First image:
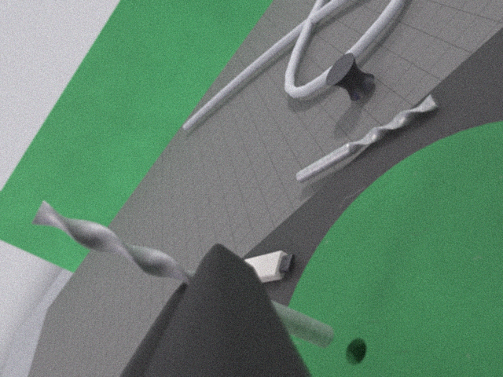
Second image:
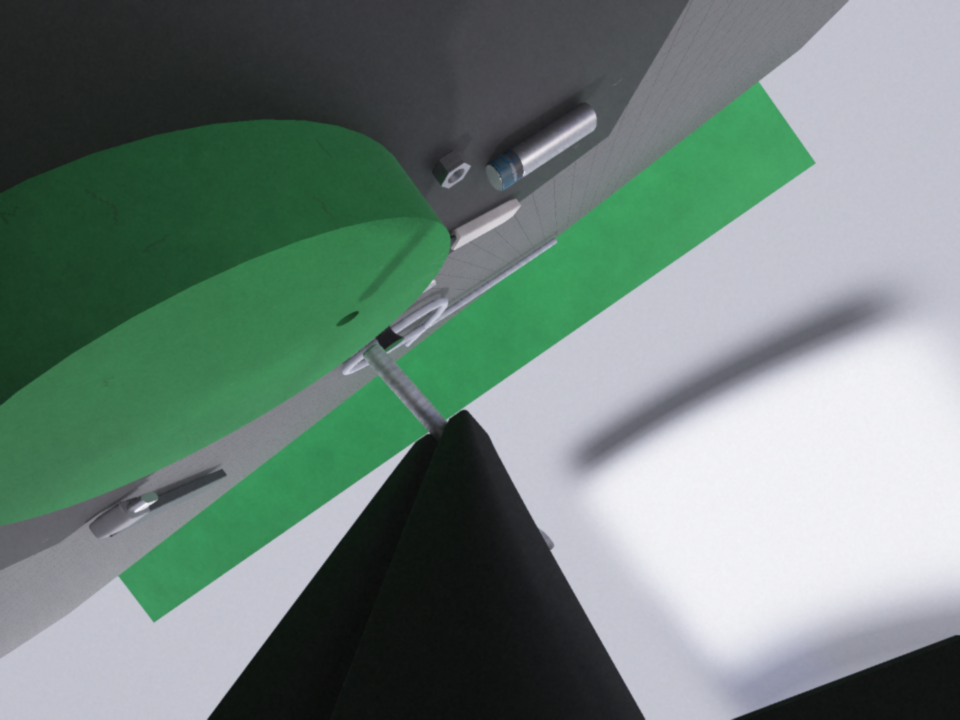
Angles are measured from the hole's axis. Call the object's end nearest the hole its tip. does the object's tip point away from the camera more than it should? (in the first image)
no
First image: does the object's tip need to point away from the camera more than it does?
yes
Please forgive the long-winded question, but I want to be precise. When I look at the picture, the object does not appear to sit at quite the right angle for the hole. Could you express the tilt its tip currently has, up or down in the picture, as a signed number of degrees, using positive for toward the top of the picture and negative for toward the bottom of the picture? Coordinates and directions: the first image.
+3°
